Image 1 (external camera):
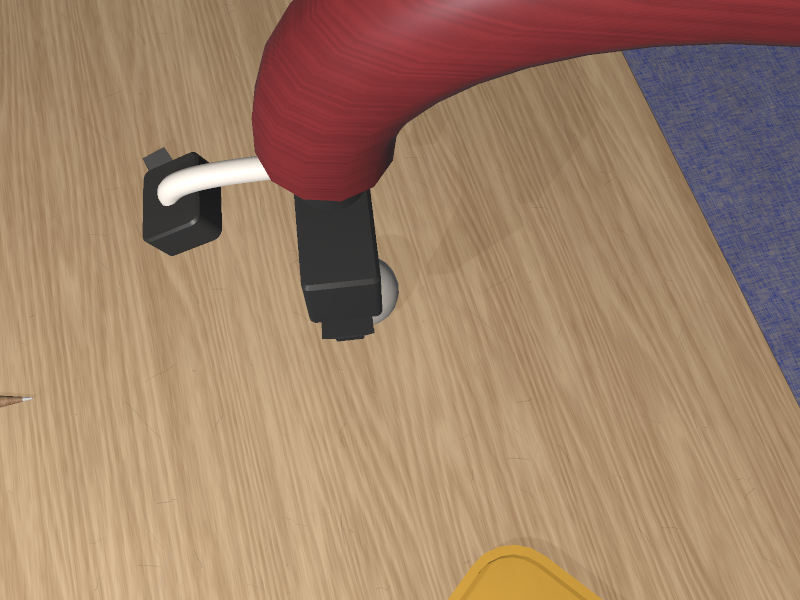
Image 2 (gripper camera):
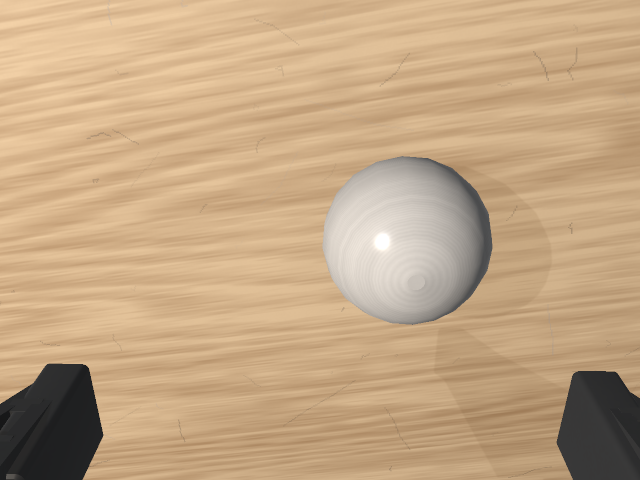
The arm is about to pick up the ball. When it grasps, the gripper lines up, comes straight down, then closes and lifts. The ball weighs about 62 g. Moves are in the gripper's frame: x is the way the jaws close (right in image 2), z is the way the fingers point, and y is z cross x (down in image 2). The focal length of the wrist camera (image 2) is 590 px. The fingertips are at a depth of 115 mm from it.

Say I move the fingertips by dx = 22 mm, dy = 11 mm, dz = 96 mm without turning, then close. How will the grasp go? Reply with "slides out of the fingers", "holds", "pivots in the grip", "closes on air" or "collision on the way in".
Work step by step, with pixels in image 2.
Open fingertips: [264, 239] and [525, 242]
Their height above the table: 31 mm
Way in: clear.
The fingers overlap it by 27 mm from their tips.
Width at the pads: 57 mm
Once gripped, the pads press on it about 10° from head-on.
Weight: about 62 g
Center of mass: [405, 240], 1 mm horizontally from the middle of where it's gripped
The pads can hold that.
Answer: holds

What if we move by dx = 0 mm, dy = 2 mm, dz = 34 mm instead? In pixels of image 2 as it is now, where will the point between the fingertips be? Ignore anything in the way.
[329, 316]

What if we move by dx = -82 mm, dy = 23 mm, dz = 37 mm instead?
[26, 370]

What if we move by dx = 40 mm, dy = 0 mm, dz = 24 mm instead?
[501, 335]

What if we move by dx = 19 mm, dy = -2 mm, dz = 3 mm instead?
[425, 388]

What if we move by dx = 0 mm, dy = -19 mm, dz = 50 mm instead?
[330, 213]

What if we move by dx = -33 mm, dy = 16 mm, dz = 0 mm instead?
[169, 462]

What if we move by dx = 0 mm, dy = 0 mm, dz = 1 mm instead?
[328, 398]

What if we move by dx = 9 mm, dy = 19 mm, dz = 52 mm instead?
[362, 333]
